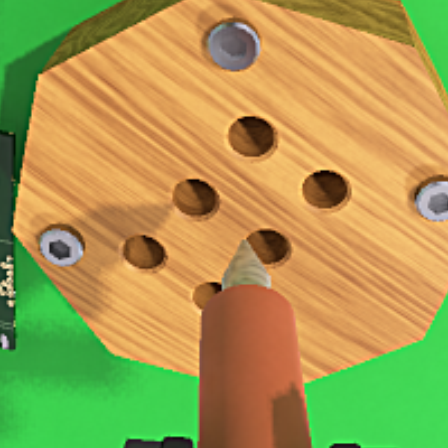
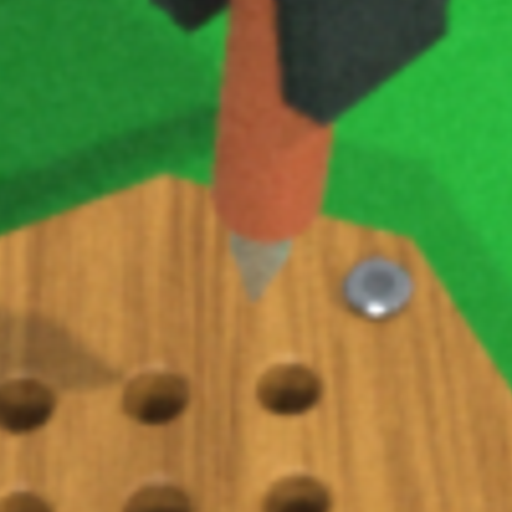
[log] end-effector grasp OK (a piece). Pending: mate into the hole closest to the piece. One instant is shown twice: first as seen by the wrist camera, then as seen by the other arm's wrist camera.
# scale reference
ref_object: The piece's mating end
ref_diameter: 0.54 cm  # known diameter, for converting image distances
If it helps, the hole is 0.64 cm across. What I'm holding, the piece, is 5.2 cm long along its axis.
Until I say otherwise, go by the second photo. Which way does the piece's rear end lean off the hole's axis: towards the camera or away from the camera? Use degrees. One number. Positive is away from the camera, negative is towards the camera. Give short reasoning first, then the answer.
If it were straight, the piece would be seen about 37° from end-on
It's seen about 36° from end-on
Its rear end leans 37 - 36 = 1° towards the camera, so its leading end points away from the camera
=> -1

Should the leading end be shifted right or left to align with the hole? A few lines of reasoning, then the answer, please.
Leading end at (253, 298), hole at (287, 385)
Gap along the axis ≈ 18.1 mm
Pushed straight in, it lands at (258, 411)
Its miss has a component of 30.5 px left
Scale that way ≈ 10.18 px/mm
Offset = 30.5 / 10.18 = 3.0 mm
=> Right

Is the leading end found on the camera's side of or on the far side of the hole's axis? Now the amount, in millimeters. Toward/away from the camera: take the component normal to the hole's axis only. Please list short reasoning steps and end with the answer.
The second photo: leading end at (253, 298), hole at (287, 385)
The first photo: leading end at (244, 242), hole at (250, 139)
Let g be the gap along the axis, d the offset away from the second photo's camera, and s the offset to the right in the second photo
s ≈ -3.0 mm
In the second photo it looks 8.0 mm out along the axis: 0.58 g + 0.82 d + 0.01 s = 8.0
In the first photo it looks 12.4 mm out along the axis: 0.49 g - 0.48 d - 0.73 s = 12.4
Solving: g = 18.0 mm, d = -2.9 mm
=> Camera's side, 2.9 mm
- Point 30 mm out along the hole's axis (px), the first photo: (232, 275)
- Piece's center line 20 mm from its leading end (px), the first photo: (249, 350)
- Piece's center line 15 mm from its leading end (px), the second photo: (266, 199)
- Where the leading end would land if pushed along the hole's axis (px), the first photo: (253, 165)

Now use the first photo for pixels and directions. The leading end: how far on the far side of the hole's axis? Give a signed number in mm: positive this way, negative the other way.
4.1

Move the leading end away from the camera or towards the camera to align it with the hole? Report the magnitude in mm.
Towards, 4.1 mm
